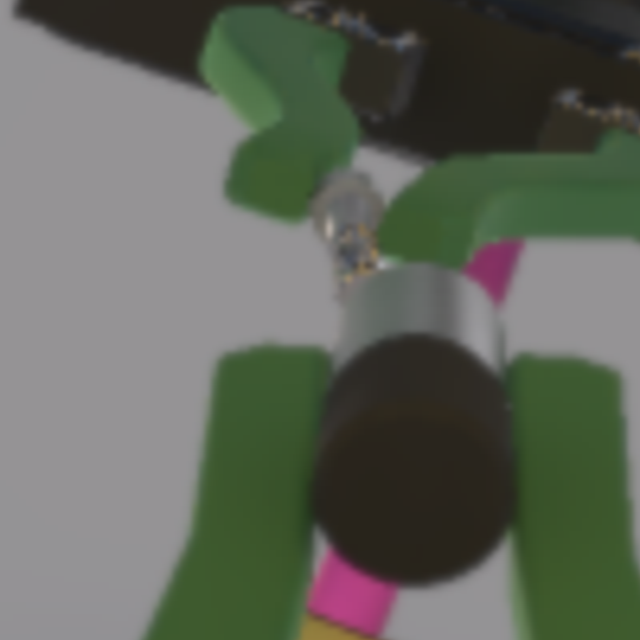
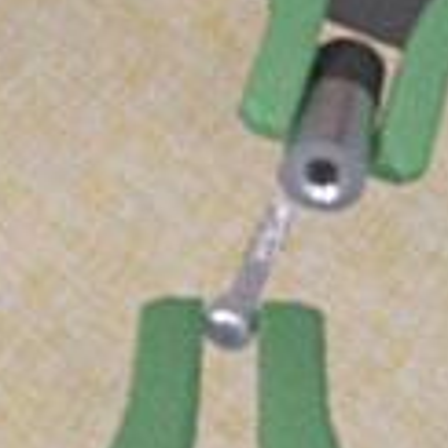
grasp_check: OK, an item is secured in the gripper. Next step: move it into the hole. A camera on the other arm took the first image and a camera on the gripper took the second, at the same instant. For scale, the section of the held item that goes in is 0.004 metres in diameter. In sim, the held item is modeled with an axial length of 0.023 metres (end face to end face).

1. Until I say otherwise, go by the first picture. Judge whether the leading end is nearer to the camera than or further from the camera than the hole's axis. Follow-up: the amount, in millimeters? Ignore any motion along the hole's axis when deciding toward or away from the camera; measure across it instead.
0 mm
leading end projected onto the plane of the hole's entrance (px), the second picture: (290, 170)
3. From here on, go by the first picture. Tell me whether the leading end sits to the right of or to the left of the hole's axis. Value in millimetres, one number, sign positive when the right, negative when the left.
-4
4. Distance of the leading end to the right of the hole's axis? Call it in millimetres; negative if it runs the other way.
-4
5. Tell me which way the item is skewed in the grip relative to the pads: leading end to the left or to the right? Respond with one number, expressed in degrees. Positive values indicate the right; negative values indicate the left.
16
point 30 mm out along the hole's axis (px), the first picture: (423, 224)
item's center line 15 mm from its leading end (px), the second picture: (246, 287)
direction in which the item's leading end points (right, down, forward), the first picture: [0.07, 0.36, -0.93]
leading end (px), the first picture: (363, 296)
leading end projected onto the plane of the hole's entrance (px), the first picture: (358, 334)
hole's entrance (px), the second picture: (321, 178)
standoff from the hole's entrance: 8 mm
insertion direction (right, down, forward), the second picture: [0.22, -0.67, 0.71]
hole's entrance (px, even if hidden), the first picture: (419, 344)
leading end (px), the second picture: (279, 210)
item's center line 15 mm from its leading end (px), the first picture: (351, 232)
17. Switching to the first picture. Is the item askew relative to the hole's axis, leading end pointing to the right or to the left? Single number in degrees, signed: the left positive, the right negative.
-6
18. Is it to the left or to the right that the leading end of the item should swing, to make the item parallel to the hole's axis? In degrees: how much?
6° left
